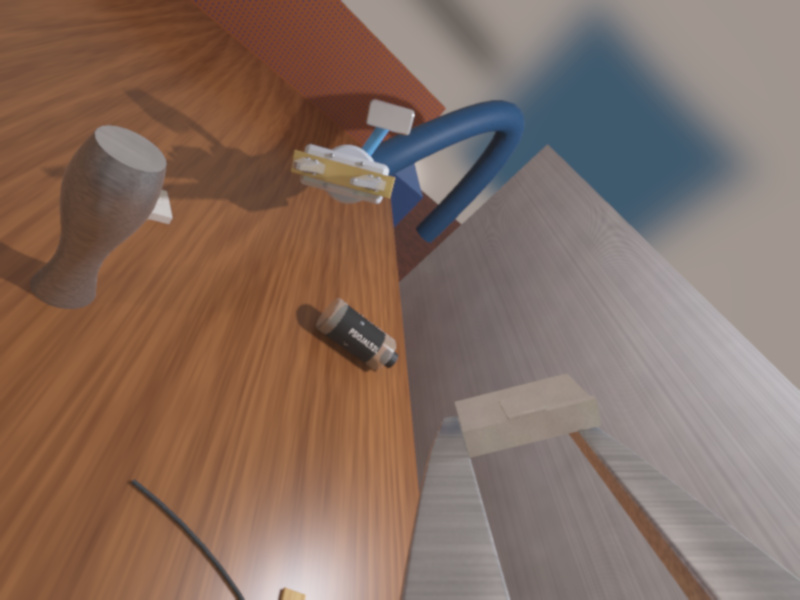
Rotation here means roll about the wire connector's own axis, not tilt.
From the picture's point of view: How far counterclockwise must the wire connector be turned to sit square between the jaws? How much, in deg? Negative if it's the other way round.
-16
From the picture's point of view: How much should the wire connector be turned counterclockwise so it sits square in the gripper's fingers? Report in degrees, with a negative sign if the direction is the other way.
-16
